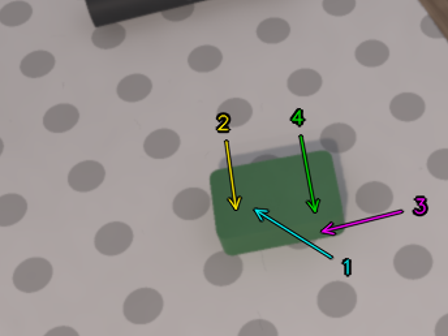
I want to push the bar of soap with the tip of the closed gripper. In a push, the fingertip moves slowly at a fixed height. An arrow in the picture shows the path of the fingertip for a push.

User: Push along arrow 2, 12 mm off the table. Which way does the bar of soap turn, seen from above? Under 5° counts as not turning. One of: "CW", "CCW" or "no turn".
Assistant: CCW
